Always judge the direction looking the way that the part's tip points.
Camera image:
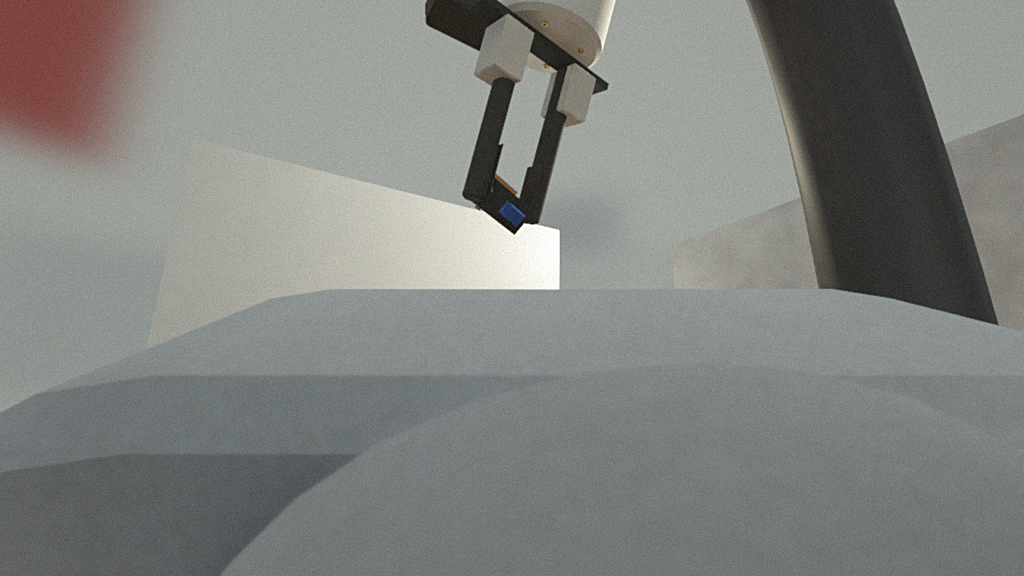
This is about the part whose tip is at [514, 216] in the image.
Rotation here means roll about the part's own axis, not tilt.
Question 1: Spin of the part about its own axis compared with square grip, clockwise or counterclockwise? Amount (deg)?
Counterclockwise, 14°
